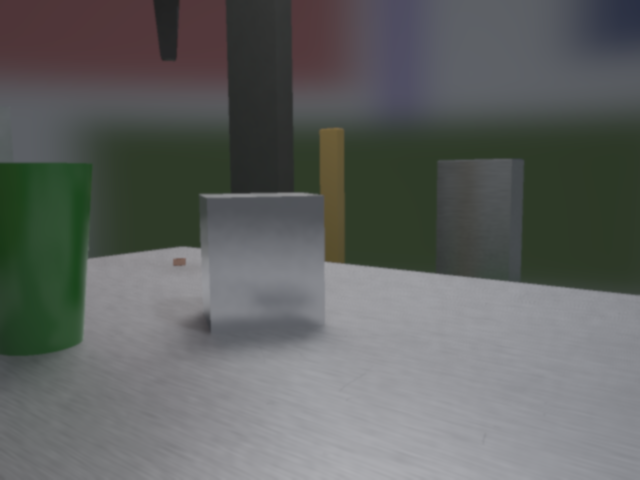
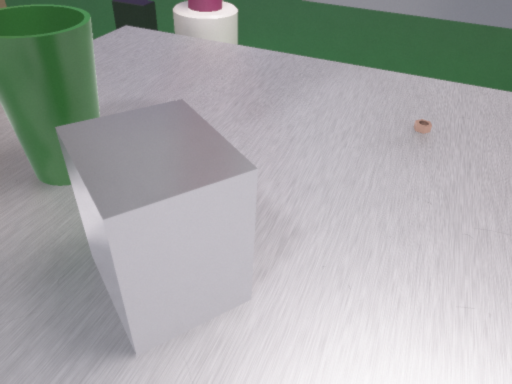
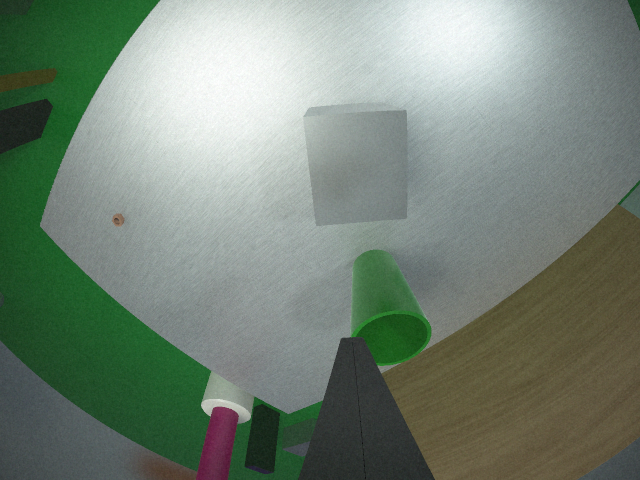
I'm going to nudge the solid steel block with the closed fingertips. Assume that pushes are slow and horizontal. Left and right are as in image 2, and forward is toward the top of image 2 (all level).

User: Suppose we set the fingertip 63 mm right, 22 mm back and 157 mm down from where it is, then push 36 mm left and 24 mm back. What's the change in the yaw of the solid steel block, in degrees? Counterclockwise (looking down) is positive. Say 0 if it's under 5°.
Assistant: 0
